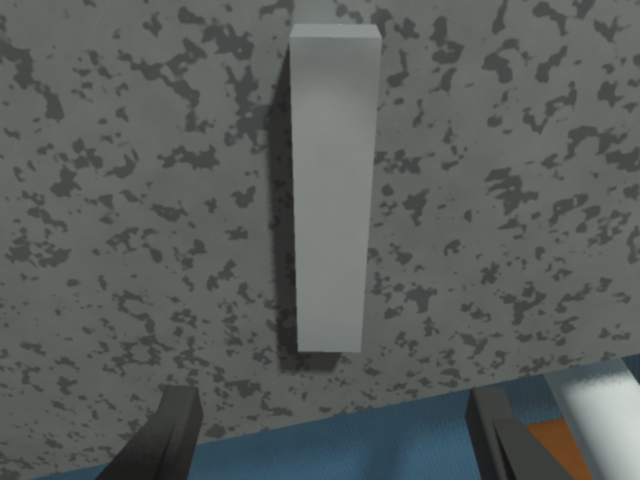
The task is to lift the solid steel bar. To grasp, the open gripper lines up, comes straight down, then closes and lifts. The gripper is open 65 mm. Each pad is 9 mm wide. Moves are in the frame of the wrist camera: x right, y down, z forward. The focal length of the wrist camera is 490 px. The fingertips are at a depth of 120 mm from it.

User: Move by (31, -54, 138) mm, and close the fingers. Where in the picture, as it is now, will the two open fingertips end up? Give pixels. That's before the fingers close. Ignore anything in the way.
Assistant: (323, 212) and (447, 211)

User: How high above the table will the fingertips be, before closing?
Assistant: 17 mm

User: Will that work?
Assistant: No.

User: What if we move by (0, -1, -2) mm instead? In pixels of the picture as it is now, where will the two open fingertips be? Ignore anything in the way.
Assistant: (199, 397) and (468, 398)

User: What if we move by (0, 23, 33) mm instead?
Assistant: (226, 440) and (434, 441)
